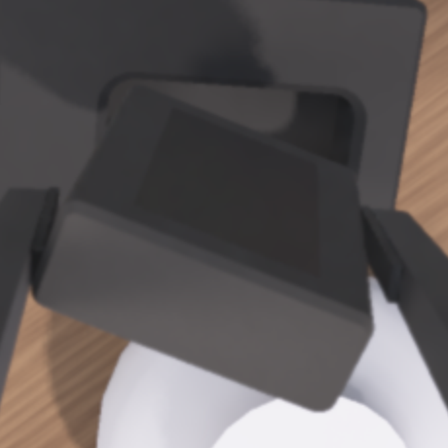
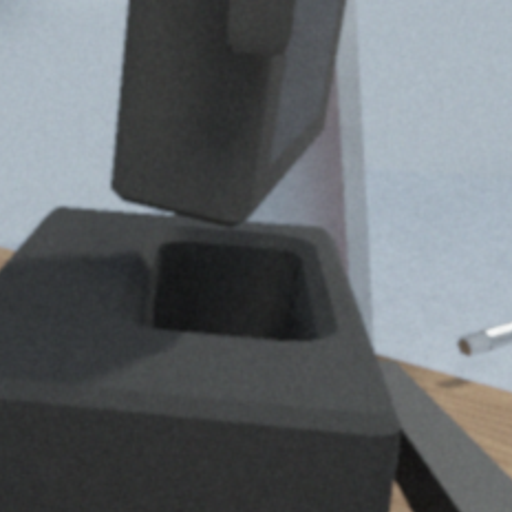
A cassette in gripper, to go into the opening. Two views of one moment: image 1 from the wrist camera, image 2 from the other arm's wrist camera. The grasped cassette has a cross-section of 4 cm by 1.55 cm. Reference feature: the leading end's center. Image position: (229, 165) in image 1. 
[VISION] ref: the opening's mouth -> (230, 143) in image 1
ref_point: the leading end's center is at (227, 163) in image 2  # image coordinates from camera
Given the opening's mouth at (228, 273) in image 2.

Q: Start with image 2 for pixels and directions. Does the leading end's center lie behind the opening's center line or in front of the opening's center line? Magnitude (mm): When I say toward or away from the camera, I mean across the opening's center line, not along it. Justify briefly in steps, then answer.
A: Image 2: leading end at (227, 163), opening at (228, 273)
Image 1: leading end at (229, 165), opening at (230, 143)
Let g be the gap along the axis, d the offset away from image 2's camera, and s the offset to the right in image 2
s ≈ -1.3 mm
In image 2 it looks 13.2 mm out along the axis: 0.96 g + 0.27 d = 13.2
In image 1 it looks -1.1 mm across the axis (right is positive): 0.93 d - 0.36 s = -1.1
Solving: g = 14.2 mm, d = -1.7 mm
=> 1.7 mm in front
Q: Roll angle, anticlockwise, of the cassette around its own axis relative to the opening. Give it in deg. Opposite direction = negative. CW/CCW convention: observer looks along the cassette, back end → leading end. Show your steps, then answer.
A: Across its leading end, its midline runs from (175, 151) to (280, 175)
Matched to the opening, that would run from (172, 155) to (282, 170)
So it's rolled about 15° clockwise
=> -15
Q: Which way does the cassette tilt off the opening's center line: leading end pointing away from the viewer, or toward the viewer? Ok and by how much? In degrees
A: 10° away
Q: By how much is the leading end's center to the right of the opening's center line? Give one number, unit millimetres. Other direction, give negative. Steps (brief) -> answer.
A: Leading end at (227, 163), opening at (228, 273)
Gap along the axis ≈ 14.2 mm
Pushed straight in, it lands at (218, 276)
Its miss has a component of 10.4 px to the left
Scale that way ≈ 8.06 px/mm
Offset = 10.4 / 8.06 = 1.3 mm
=> -1.3
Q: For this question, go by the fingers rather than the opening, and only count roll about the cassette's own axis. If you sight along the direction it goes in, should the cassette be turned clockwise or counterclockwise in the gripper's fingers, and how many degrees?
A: Counterclockwise, 16 degrees
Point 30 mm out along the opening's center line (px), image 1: (250, 213)
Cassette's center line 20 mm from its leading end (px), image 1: (218, 221)
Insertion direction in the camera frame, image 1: [-0.08, -0.28, 0.96]
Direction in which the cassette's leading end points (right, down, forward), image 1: [0.10, -0.32, 0.94]
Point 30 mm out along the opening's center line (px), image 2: (249, 29)
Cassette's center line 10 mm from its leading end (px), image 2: (238, 82)
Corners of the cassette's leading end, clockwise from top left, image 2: (115, 199), (222, 113), (316, 133), (234, 229)
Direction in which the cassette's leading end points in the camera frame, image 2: [-0.09, 0.91, 0.40]
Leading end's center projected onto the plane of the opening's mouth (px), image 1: (222, 136)
